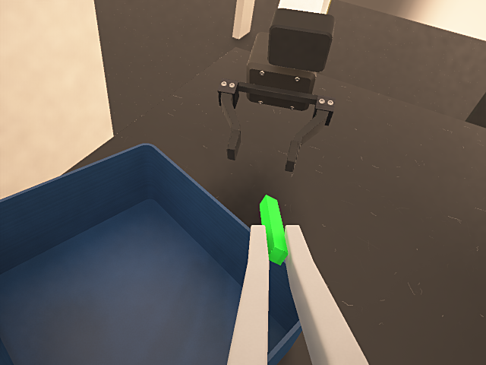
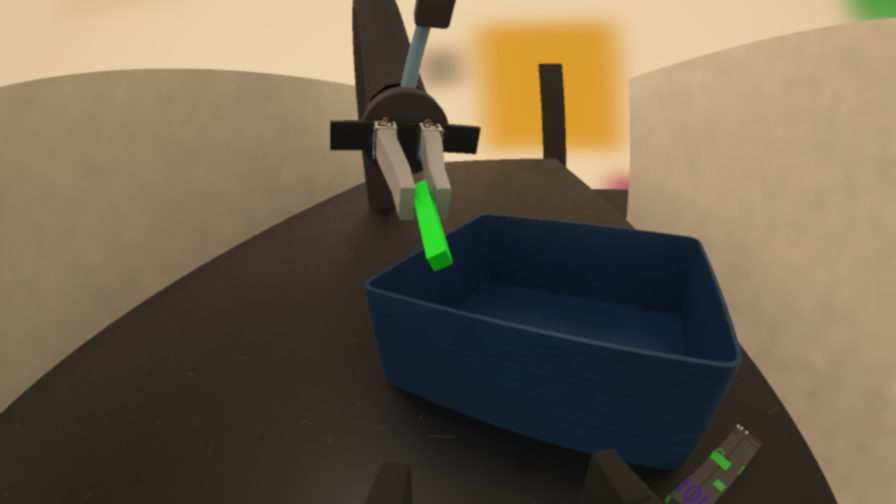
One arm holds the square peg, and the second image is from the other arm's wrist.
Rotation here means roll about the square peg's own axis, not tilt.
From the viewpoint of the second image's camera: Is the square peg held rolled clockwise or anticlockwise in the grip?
anticlockwise
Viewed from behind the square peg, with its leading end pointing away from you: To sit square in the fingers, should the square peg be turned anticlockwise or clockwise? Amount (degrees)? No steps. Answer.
29° anticlockwise
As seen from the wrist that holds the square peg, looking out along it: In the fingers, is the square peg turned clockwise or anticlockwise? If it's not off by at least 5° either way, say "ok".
clockwise
